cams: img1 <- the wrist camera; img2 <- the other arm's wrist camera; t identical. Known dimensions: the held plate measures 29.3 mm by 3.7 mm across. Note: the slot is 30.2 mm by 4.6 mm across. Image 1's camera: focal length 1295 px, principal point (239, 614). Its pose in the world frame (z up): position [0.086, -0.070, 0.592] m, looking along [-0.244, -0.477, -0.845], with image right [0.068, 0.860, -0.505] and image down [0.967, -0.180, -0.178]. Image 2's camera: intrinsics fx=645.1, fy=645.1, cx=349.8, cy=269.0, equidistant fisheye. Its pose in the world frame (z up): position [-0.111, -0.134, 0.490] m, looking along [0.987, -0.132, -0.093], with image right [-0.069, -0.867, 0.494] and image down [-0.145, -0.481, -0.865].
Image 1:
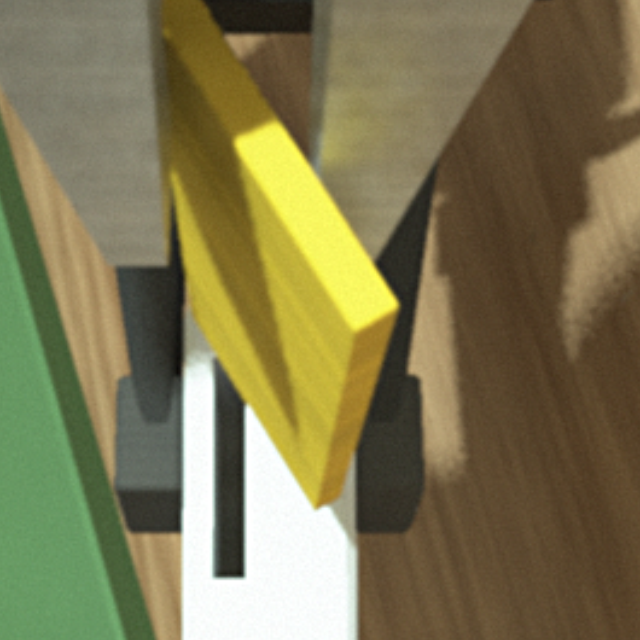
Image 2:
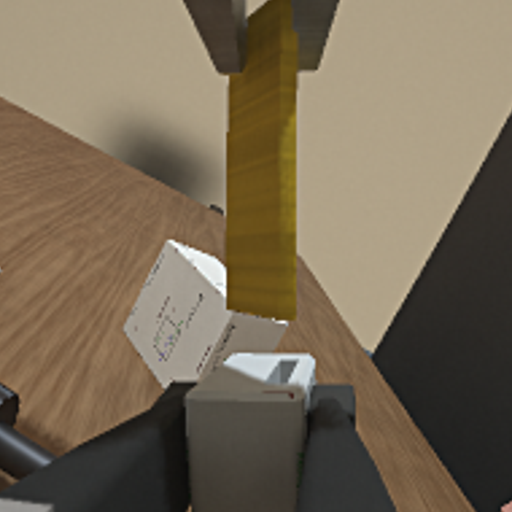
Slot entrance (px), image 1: (229, 467)
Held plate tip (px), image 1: (265, 406)
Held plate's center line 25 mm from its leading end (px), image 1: (266, 340)
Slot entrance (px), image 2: (282, 370)
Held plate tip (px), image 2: (257, 314)
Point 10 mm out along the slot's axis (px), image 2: (282, 325)
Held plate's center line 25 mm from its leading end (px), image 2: (257, 196)
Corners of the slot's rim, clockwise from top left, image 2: (279, 360), (298, 360), (286, 384), (263, 384)
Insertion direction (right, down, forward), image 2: [0.00, 1.00, 0.02]
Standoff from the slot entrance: 12.9 mm
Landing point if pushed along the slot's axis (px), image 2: (258, 374)
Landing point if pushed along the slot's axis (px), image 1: (264, 433)
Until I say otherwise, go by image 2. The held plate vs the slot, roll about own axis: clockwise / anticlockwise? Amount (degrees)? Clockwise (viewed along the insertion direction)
31 degrees anticlockwise
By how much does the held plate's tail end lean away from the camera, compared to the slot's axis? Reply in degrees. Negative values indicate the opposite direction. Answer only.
0
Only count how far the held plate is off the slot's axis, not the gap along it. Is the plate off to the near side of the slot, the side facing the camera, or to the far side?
near
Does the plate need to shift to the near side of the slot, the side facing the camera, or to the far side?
far
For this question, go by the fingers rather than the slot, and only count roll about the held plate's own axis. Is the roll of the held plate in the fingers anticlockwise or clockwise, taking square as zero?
Anticlockwise
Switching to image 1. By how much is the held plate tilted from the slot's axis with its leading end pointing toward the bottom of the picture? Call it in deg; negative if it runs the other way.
0
